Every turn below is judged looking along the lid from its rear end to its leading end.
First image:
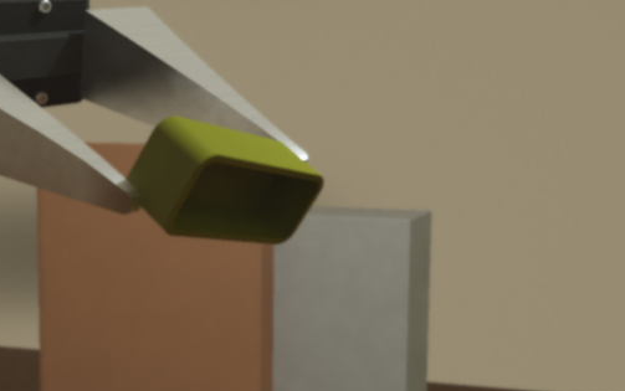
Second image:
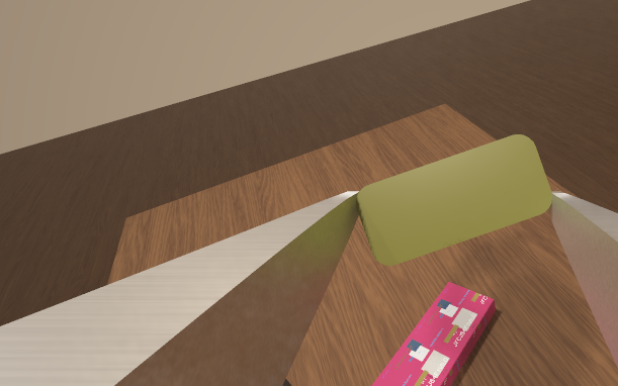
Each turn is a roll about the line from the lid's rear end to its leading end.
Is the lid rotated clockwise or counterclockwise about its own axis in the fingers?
counterclockwise
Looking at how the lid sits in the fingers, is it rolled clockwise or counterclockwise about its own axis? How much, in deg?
counterclockwise, 19°
